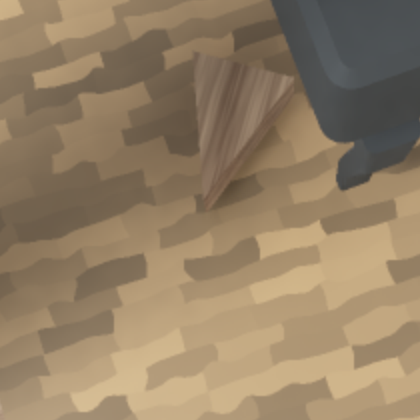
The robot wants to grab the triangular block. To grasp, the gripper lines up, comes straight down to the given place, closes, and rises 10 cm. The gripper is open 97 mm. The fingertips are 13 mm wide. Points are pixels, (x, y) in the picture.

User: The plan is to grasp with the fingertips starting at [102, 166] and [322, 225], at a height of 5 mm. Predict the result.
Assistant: It's held firmly, and lifts cleanly.
